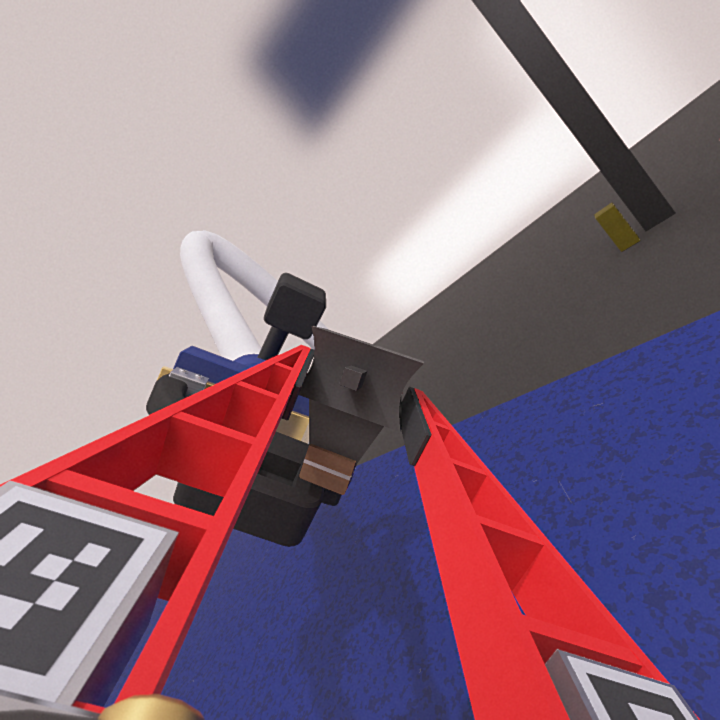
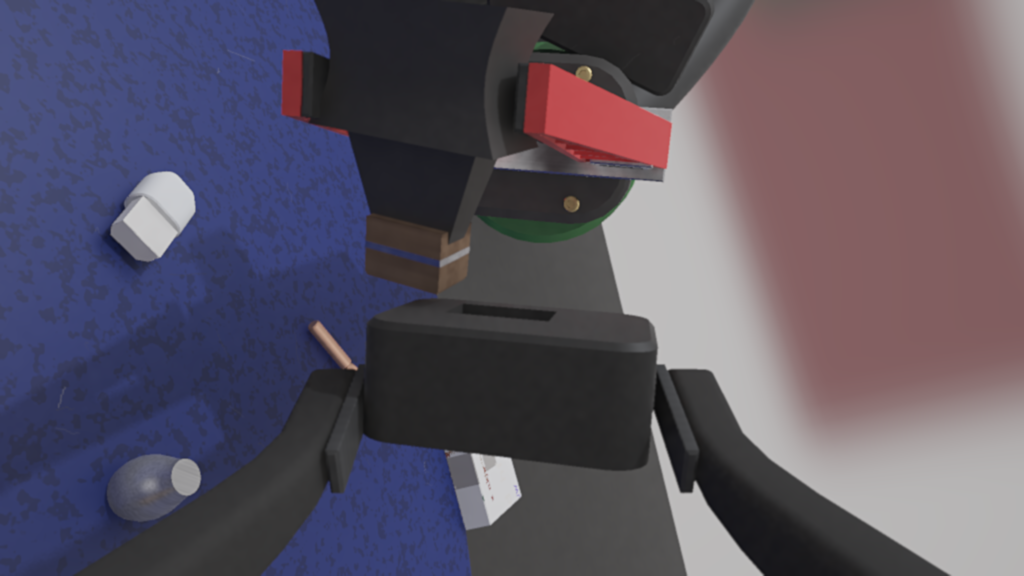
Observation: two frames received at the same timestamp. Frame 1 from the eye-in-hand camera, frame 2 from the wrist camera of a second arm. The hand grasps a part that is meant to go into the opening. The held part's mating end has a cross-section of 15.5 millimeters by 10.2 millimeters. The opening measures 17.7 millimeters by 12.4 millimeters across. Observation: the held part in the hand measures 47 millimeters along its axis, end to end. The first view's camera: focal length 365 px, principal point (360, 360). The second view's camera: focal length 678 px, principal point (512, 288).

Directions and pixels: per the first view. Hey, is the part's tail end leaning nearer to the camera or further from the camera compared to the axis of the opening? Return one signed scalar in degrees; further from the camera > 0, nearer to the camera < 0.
14
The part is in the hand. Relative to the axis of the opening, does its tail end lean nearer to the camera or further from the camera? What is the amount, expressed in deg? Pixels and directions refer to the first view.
Further, 14°
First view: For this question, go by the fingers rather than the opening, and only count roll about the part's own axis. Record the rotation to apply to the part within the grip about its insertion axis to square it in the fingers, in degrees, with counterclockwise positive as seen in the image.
+15°
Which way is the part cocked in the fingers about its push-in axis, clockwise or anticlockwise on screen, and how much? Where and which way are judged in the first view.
clockwise, 15°
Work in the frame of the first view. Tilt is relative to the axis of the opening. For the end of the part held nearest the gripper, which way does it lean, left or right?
left
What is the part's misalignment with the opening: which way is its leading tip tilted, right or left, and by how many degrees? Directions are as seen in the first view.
Right, 7 degrees
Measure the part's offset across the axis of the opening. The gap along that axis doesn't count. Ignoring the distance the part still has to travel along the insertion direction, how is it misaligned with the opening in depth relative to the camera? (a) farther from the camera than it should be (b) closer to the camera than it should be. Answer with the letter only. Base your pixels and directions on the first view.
b
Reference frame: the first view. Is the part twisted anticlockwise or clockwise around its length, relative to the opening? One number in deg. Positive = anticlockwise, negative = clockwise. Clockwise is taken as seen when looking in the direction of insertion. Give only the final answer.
-14
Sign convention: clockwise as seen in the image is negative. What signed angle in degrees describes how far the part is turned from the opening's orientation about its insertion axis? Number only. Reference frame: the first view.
-14
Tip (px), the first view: (325, 480)
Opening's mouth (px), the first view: (273, 466)
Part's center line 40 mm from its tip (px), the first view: (363, 365)
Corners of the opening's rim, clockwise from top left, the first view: (253, 446), (301, 464), (294, 487), (242, 468)
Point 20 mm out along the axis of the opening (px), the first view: (294, 418)
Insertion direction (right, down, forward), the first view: [-0.41, 0.86, 0.32]
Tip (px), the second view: (416, 276)
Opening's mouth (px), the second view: (503, 311)
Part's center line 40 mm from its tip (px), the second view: (428, 48)
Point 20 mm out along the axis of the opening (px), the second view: (509, 197)
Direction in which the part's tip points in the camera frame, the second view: [-0.10, 0.92, 0.37]
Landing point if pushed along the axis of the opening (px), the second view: (415, 301)
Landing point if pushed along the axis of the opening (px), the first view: (320, 491)
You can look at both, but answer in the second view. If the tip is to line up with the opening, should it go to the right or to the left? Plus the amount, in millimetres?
Right, 16 mm
